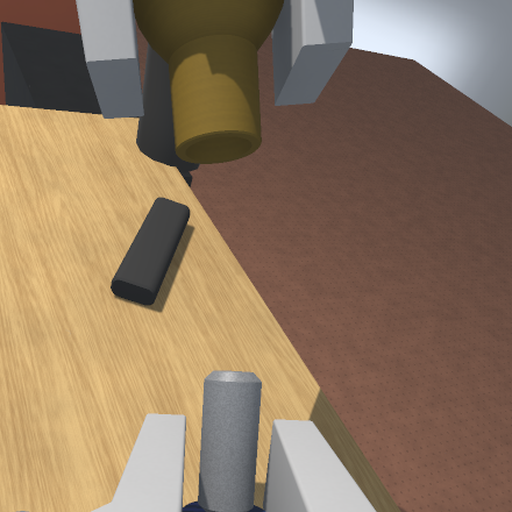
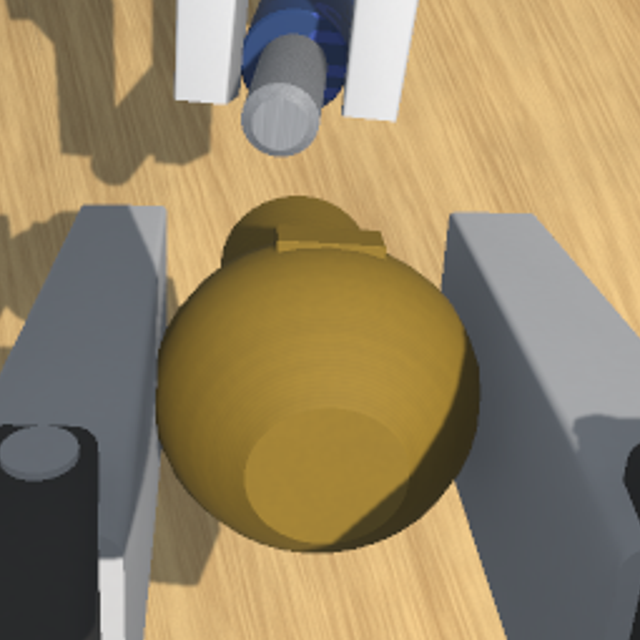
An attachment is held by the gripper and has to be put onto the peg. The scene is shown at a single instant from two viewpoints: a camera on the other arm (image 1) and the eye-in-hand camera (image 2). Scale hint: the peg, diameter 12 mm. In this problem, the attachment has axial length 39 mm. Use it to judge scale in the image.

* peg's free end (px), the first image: [233, 371]
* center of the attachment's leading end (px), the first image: [218, 149]
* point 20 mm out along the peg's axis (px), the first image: [239, 271]
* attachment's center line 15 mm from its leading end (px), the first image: [212, 63]
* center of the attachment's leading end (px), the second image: [295, 263]
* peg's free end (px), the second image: [279, 124]
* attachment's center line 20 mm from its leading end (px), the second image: [308, 354]
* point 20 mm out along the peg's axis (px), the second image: [266, 178]
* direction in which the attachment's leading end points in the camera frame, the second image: [0.01, -0.39, 0.92]
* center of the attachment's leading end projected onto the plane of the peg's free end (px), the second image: [315, 127]
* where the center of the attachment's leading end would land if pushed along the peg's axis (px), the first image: [206, 370]

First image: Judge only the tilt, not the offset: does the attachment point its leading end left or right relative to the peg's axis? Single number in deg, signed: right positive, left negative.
7.2

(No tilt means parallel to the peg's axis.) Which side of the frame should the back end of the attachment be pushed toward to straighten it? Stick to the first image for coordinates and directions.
Right

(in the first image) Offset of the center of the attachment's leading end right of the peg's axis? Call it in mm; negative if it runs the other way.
-5.5

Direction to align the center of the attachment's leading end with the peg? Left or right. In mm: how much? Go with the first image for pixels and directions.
5.5 mm right

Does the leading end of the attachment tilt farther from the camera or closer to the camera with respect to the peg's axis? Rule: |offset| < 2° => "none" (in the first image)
farther

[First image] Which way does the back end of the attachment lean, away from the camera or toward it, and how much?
Toward the camera, 4.0 degrees.

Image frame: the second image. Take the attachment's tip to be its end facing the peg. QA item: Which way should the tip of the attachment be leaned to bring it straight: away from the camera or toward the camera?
The tip should be leaned 4.2° toward the camera.

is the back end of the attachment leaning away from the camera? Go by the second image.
no
